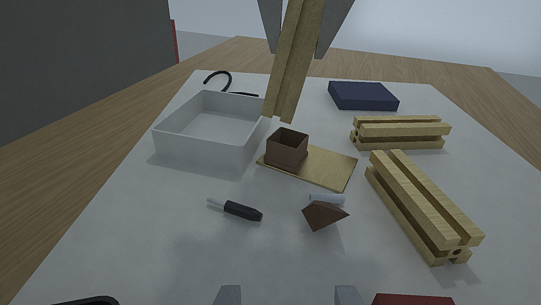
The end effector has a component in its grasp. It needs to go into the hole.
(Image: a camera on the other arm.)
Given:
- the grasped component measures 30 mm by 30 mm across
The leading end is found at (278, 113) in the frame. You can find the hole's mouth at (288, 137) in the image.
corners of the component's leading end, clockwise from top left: (267, 103), (294, 112), (290, 124), (260, 115)
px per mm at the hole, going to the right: 1.0
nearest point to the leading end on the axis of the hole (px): (290, 117)
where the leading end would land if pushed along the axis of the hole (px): (276, 133)
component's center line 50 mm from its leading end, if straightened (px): (282, 62)
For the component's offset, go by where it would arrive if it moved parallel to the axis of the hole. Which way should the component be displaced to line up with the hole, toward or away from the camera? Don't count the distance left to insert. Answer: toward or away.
toward
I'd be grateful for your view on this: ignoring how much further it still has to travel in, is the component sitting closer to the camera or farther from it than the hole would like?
farther
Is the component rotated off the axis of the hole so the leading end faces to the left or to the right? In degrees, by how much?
left, 10.3 degrees
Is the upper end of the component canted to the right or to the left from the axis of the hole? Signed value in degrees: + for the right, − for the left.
10.3
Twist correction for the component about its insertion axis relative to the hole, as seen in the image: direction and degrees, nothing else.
clockwise 15.4°
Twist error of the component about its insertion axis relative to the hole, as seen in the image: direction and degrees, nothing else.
counterclockwise 15.4°
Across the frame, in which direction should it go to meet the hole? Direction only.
right
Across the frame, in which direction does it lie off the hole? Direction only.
left
